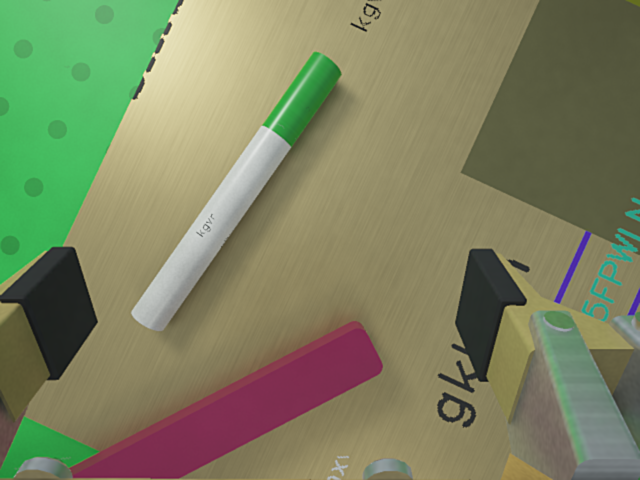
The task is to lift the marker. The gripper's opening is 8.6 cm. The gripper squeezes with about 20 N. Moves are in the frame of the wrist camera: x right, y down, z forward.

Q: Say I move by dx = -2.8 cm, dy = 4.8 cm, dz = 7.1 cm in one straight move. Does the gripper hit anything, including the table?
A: No

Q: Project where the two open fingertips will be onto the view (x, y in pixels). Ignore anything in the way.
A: (112, 388) and (331, 389)

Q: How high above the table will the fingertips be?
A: 3.1 cm

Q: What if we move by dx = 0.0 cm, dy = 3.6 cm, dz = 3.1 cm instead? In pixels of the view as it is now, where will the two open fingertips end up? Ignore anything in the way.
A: (143, 395) and (427, 396)

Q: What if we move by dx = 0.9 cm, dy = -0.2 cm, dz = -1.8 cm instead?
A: (84, 283) and (540, 286)
